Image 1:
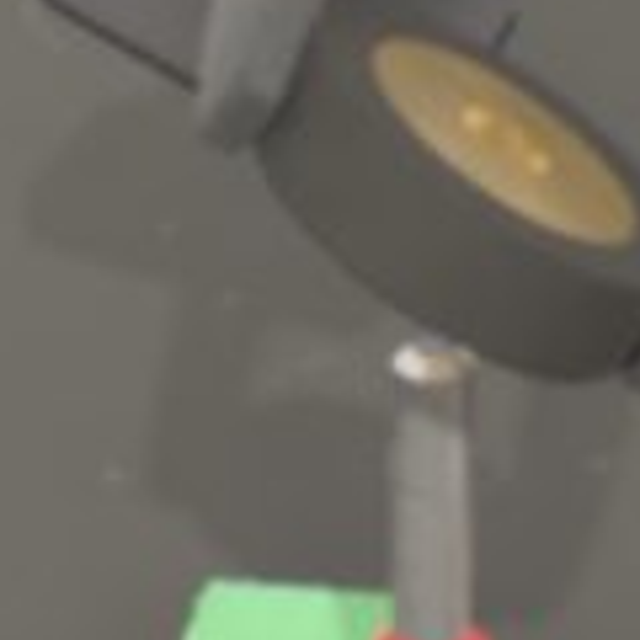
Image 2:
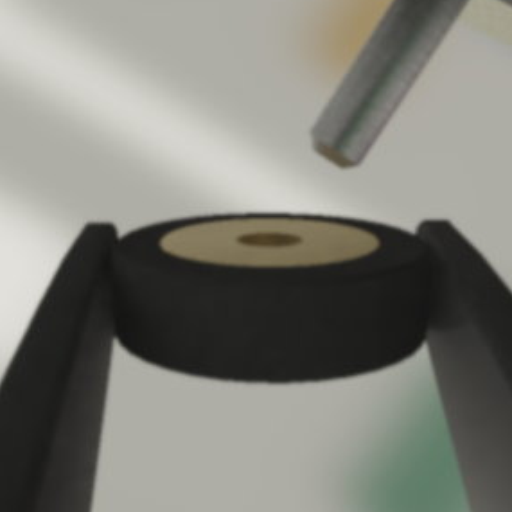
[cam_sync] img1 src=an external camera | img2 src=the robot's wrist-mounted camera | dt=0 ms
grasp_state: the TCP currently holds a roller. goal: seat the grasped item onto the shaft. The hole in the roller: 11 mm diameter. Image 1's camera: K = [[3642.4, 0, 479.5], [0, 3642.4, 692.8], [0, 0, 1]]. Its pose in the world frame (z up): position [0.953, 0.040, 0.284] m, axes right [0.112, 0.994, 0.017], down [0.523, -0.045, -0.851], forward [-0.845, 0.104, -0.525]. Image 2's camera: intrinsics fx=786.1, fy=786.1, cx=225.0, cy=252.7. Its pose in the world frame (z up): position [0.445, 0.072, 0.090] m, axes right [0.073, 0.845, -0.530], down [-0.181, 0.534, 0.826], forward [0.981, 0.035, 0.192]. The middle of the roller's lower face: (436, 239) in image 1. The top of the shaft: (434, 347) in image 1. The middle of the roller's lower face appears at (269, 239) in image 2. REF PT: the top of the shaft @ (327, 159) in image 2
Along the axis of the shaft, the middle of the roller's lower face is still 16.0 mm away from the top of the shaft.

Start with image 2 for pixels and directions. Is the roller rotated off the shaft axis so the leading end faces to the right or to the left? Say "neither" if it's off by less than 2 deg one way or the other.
left
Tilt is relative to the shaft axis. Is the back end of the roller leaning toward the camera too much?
No
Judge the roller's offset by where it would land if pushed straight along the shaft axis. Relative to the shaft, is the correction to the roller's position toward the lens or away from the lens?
Toward the lens
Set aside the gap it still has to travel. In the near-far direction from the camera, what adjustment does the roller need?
Move it nearer the camera.
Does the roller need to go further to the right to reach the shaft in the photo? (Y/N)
Y
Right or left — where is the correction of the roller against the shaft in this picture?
Right
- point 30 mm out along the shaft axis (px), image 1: (437, 109)
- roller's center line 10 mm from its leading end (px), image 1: (484, 171)
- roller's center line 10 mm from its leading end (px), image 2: (268, 298)
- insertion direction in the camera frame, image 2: [0.53, -0.83, -0.19]
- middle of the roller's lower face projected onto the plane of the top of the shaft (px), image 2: (323, 156)
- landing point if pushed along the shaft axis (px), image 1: (434, 364)
